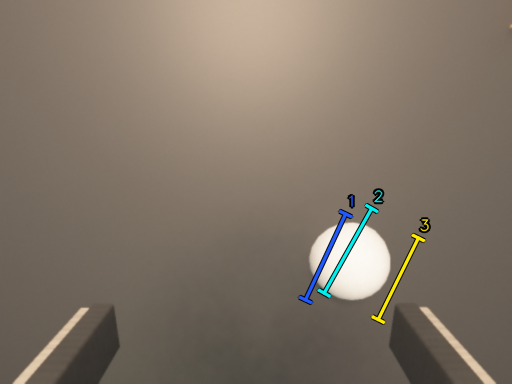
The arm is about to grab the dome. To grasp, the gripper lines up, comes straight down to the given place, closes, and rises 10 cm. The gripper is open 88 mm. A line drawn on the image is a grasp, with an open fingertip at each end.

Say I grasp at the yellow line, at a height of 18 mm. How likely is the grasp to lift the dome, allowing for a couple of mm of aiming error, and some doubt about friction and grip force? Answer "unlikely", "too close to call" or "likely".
unlikely
